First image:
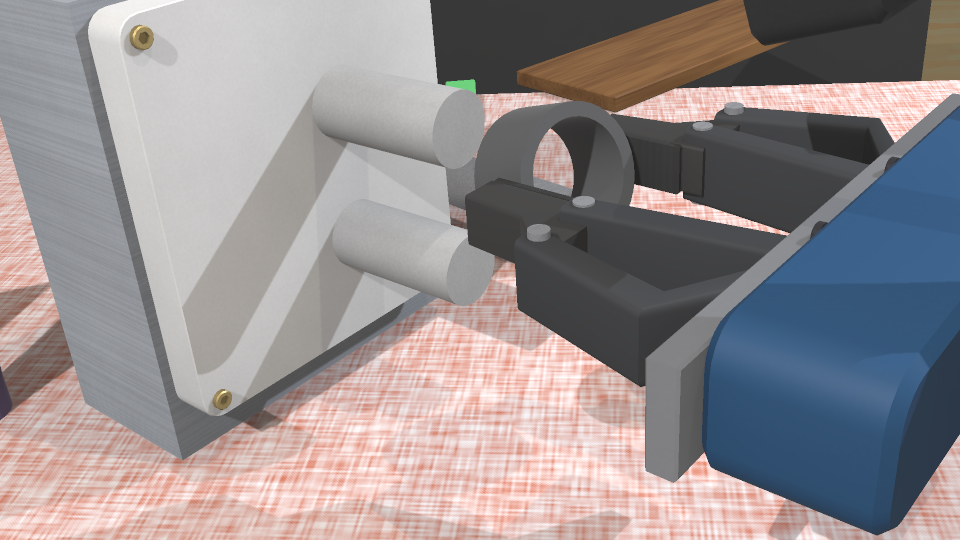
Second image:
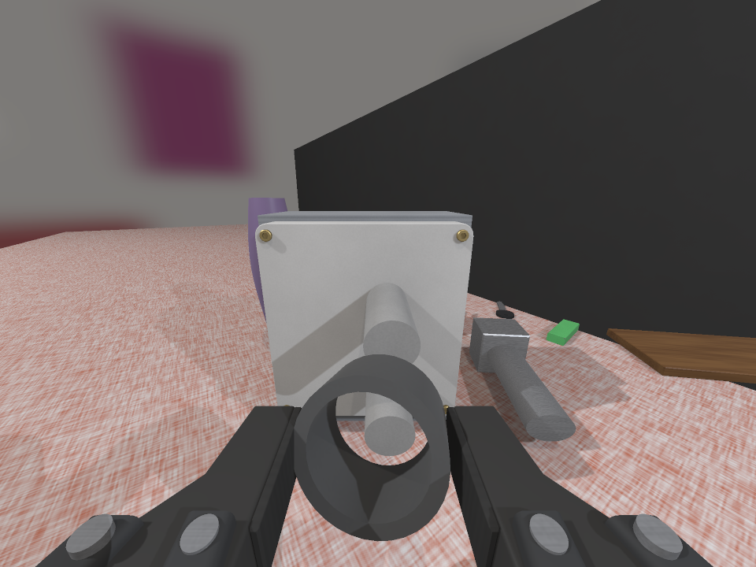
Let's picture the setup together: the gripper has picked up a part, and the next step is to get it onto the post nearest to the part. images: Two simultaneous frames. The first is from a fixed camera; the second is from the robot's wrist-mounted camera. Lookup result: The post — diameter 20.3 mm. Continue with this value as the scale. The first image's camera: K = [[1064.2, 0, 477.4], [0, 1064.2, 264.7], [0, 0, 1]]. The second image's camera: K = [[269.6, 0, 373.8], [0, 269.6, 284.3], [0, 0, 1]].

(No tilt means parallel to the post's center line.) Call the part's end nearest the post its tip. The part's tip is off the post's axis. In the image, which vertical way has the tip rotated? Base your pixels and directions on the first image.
Down
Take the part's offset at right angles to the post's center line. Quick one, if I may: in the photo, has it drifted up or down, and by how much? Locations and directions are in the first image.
Down, 7.2 mm
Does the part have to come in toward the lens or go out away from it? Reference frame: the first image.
out
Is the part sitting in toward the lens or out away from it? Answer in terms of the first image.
in
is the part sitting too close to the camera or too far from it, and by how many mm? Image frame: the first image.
too close to the camera, 0.9 mm
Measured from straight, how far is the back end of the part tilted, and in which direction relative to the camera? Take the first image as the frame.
19.3°, toward the camera
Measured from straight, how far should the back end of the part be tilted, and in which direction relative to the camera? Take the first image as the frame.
19.3°, away from the camera
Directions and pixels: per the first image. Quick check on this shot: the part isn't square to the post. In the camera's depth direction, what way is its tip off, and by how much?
Away from the camera, 19.3°
